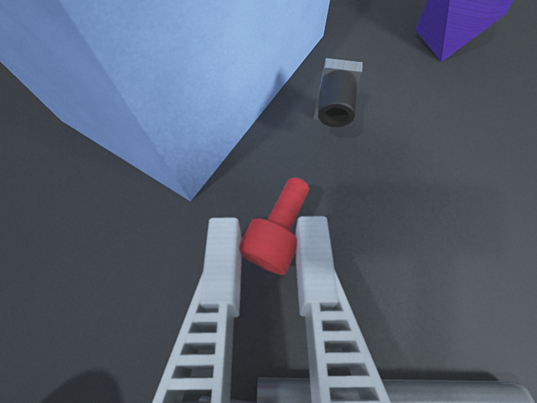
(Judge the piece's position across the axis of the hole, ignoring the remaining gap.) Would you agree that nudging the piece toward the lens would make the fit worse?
No
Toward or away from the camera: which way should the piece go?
Toward the camera
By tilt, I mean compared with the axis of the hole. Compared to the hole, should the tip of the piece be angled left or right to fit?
Left.
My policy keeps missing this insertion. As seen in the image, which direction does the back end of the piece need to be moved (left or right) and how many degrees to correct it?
Right, 16 degrees
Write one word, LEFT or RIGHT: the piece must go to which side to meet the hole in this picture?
RIGHT
